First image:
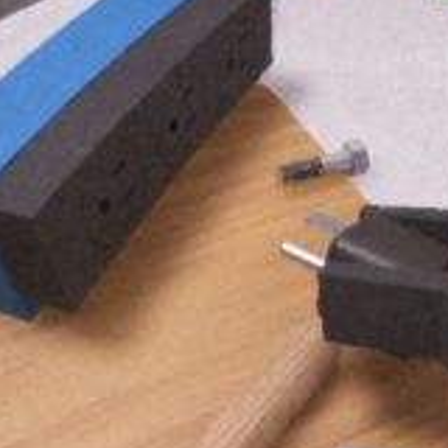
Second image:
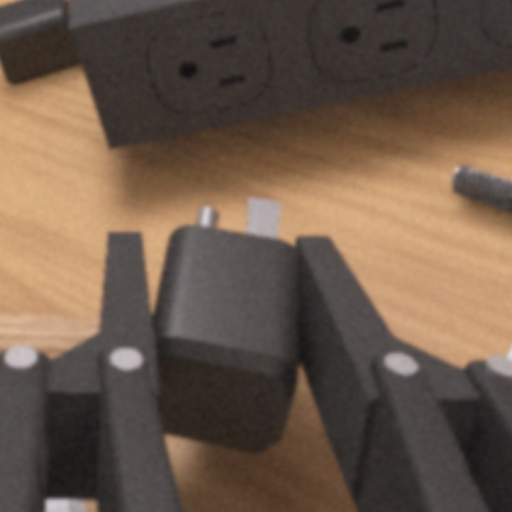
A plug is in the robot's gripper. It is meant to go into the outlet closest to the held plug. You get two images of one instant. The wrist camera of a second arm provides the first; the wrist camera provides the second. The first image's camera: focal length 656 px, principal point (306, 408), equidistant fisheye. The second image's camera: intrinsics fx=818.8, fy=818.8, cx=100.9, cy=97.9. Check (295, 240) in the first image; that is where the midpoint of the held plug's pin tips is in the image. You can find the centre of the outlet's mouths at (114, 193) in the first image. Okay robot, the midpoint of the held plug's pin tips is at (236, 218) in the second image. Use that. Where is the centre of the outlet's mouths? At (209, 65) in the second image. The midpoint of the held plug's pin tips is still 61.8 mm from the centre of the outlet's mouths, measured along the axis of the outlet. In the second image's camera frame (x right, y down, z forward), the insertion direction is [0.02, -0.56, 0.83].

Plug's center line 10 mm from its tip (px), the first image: (324, 254)
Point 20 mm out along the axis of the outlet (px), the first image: (168, 206)
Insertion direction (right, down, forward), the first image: [-0.93, -0.32, 0.19]
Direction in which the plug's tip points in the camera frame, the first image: [-0.83, -0.48, 0.28]
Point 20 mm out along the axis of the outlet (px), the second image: (216, 106)
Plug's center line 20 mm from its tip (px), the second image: (227, 290)
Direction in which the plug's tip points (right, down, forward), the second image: [0.21, -0.58, 0.78]
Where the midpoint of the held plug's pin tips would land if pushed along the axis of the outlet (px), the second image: (209, 67)
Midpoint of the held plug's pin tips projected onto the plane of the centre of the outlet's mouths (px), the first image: (114, 194)
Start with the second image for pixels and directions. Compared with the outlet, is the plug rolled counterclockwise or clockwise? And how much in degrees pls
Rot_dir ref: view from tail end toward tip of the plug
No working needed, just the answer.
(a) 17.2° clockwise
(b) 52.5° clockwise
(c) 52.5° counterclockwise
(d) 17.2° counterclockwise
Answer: a
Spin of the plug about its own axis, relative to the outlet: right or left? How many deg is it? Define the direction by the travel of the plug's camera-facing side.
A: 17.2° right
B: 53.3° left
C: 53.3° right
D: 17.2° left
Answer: A
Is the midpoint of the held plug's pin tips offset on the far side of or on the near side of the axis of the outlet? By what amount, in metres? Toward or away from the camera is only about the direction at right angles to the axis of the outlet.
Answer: 0.0004 m to the far side
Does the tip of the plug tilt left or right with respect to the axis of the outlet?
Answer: Right
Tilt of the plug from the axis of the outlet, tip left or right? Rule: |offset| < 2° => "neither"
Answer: Right
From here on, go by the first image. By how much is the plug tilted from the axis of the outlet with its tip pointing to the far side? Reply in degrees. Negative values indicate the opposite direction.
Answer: 7.9
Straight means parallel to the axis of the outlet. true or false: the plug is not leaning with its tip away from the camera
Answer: false
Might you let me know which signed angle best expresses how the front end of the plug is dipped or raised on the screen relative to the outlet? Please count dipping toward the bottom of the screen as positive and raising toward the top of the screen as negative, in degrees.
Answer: -8.5°
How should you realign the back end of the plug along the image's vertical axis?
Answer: Tilt it up
